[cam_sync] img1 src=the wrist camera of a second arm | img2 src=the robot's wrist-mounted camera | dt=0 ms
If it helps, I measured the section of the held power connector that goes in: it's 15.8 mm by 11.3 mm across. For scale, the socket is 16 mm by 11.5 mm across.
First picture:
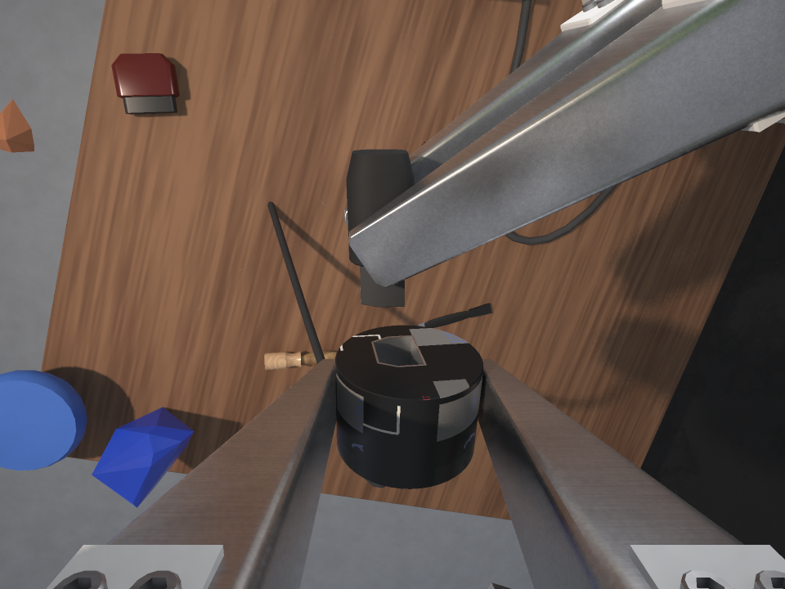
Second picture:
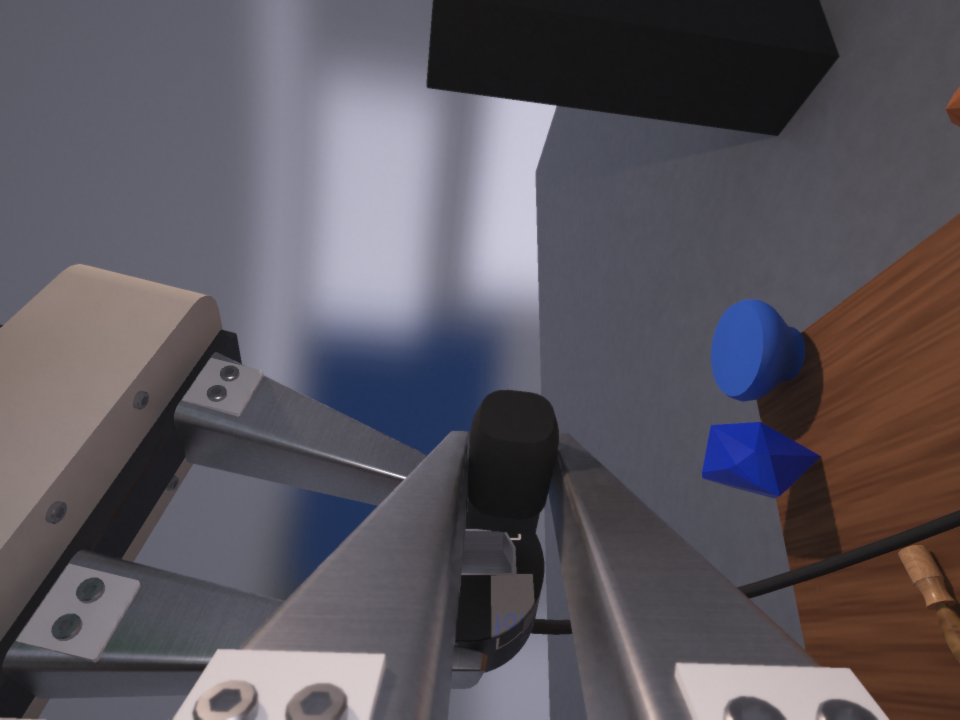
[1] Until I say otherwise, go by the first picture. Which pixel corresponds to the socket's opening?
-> [396, 350]

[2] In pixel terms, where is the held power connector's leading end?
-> [381, 296]

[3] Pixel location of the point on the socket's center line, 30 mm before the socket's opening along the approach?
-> [400, 245]

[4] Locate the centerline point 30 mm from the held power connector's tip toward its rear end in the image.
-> [380, 184]

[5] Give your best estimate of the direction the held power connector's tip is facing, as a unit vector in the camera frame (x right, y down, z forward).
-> [0.01, 0.93, 0.36]

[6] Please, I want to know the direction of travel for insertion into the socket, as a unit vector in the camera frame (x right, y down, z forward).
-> [-0.03, 0.92, 0.38]

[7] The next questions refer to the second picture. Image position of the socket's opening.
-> [482, 551]

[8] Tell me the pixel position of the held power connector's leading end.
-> [504, 512]

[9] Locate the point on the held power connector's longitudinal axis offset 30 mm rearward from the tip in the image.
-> [514, 438]

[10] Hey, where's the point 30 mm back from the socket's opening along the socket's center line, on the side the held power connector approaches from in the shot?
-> [484, 492]

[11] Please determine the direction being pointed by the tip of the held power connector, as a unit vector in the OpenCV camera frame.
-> [-0.04, 0.70, 0.71]

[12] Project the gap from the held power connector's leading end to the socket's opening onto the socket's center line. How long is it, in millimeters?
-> 14 mm

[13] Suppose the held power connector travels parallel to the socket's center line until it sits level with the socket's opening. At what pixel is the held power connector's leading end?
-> [502, 538]

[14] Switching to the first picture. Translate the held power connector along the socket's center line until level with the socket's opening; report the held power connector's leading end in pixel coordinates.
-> [380, 342]

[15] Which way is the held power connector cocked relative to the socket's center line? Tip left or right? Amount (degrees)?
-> right, 2°

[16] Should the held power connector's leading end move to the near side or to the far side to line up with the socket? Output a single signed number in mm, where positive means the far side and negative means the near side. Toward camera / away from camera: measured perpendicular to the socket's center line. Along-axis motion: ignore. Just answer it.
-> -4

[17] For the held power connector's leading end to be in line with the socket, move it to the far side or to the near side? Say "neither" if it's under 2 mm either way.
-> near side

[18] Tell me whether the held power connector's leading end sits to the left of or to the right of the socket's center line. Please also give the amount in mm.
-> left, 5 mm

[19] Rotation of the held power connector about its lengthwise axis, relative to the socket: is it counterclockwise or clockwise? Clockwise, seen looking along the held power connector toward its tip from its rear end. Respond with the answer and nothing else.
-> clockwise

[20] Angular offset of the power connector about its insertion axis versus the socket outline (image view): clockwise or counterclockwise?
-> clockwise

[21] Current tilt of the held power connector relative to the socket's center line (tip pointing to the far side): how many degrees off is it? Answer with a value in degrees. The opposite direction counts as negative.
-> -1
